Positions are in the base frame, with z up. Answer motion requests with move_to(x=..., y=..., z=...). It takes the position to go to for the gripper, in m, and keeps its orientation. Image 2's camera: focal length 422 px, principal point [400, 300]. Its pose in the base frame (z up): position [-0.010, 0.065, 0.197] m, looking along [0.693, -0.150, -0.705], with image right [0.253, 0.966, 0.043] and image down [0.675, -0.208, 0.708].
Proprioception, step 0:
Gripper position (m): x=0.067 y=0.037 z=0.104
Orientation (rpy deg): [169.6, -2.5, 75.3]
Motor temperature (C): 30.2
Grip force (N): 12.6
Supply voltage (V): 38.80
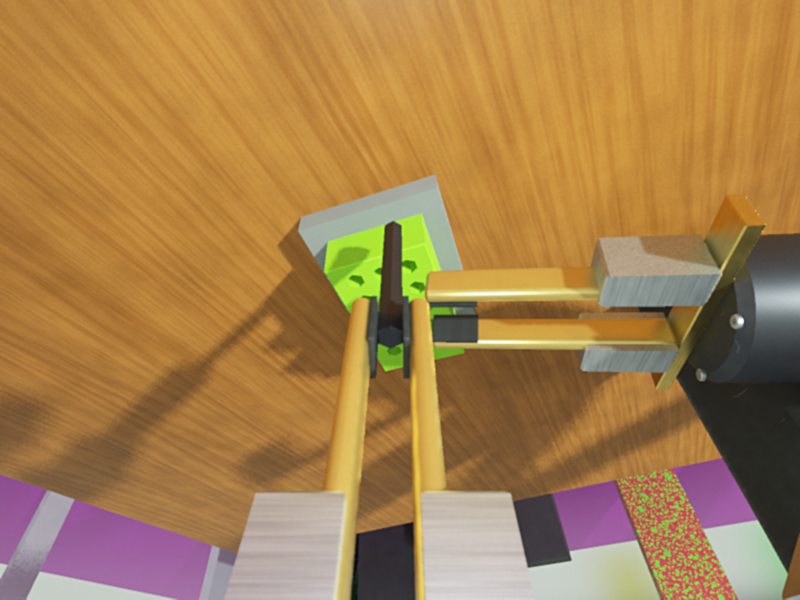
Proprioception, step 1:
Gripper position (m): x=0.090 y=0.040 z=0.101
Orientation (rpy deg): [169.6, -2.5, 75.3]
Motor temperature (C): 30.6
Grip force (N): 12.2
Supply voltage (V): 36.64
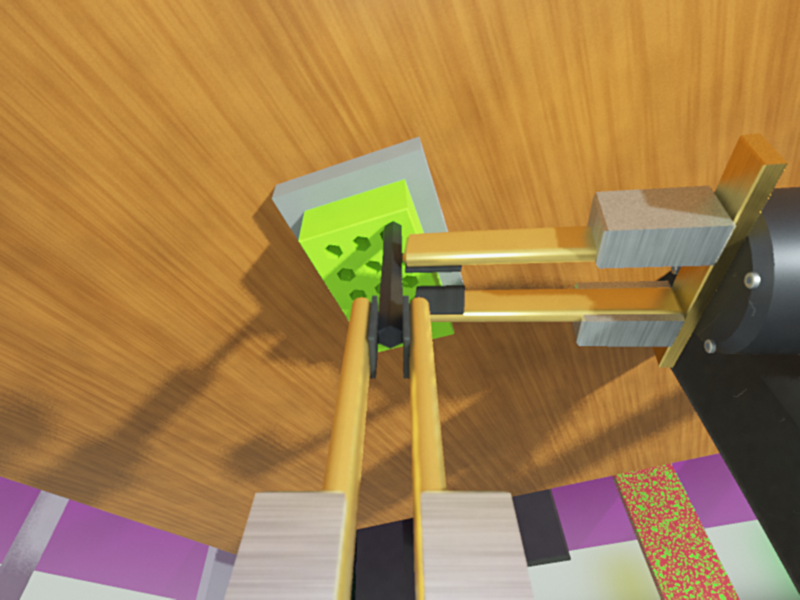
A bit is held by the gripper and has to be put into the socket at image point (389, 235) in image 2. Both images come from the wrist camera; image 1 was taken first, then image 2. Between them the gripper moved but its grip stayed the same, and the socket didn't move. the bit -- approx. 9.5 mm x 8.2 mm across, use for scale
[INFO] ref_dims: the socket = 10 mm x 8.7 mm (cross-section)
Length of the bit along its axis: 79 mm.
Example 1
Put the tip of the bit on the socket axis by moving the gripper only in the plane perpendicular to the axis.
move_to(x=0.093, y=0.037, z=0.101)
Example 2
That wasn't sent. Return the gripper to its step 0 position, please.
move_to(x=0.067, y=0.037, z=0.104)
